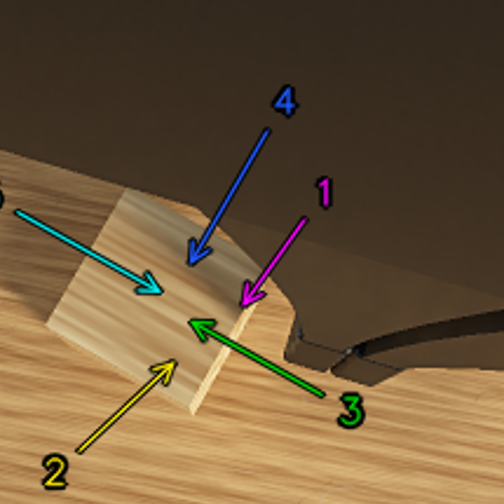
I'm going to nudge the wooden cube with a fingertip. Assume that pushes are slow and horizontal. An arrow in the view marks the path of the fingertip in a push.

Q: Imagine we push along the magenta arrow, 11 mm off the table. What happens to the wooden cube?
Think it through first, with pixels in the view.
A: The push goes from [304, 219] to [244, 303].
In the view, it goes mostly down.
The center of mass is at [162, 309]. Projected to the push's height, it's at [164, 314].
The push's line passes right of the center of mass.
Pushing down, right of the center of mass, turns it clockwise.
Answer: It slides, and turns clockwise by about 20° (seen from above).
